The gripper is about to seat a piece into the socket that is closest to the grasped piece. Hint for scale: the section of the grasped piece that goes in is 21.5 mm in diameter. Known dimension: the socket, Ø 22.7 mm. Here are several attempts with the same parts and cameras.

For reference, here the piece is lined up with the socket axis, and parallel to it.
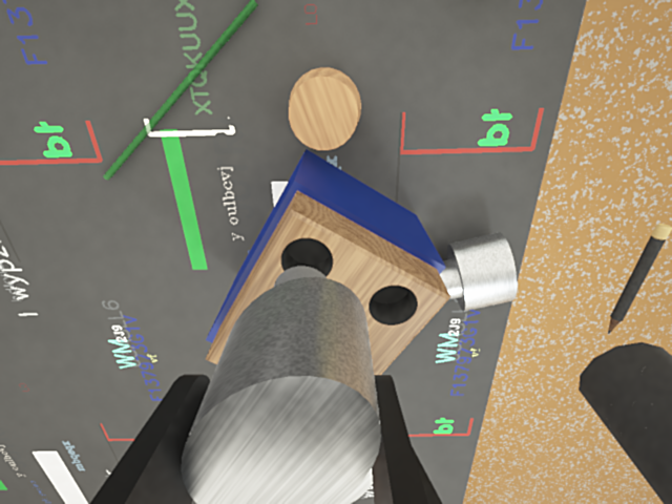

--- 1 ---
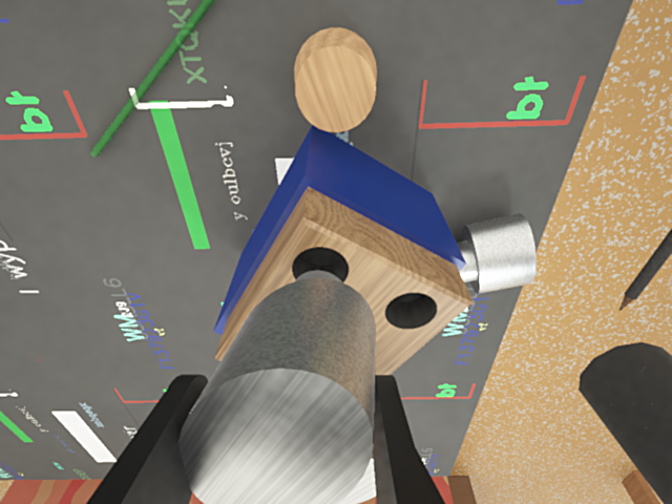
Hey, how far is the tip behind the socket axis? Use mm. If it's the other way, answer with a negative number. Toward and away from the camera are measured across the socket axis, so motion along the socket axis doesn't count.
3.2

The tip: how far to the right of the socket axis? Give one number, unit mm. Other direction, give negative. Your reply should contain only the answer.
0.2

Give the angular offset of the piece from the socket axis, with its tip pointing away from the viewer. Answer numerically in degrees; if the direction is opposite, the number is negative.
11.2

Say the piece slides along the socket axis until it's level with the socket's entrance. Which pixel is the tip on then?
x=320, y=276

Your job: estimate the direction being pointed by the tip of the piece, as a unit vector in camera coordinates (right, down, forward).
[0.13, -0.41, 0.90]
